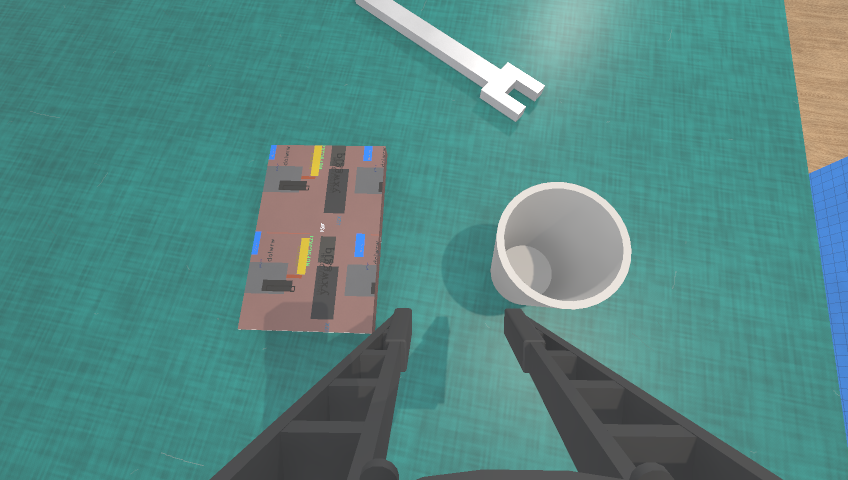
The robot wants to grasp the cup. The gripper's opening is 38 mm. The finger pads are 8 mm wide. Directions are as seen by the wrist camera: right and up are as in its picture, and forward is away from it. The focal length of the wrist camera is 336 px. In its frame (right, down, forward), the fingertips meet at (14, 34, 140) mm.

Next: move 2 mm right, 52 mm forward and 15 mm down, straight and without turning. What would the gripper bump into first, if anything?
Nothing

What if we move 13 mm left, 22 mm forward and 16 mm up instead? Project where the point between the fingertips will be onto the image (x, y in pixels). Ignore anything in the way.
(425, 277)

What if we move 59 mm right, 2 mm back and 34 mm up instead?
(602, 239)
